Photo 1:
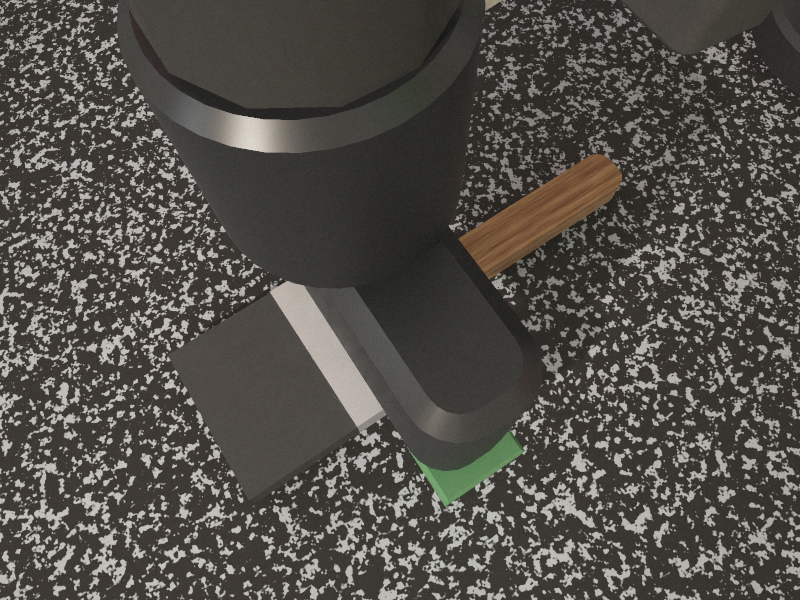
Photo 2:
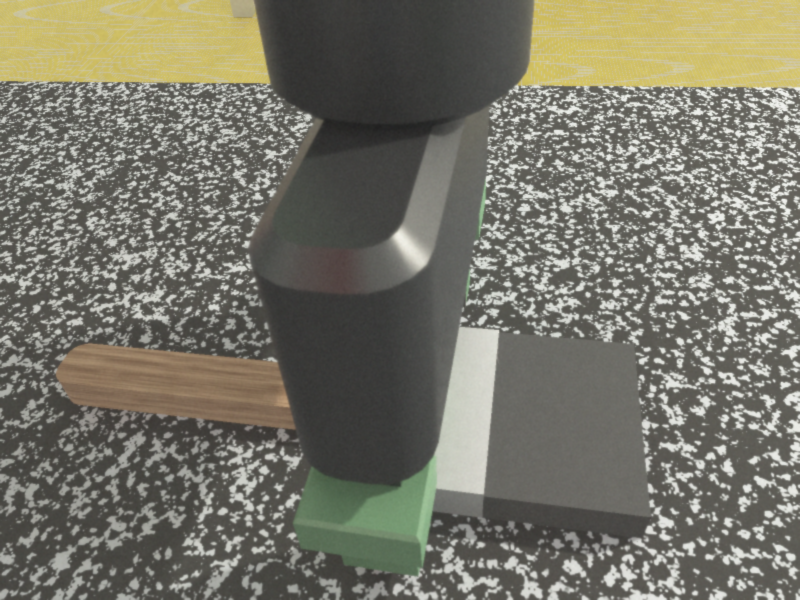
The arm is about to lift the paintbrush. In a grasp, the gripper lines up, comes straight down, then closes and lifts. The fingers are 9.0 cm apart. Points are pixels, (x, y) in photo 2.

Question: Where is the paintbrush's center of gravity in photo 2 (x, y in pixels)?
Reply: [413, 408]

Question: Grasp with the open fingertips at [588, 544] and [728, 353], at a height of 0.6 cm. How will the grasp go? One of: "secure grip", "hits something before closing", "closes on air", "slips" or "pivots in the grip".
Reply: slips
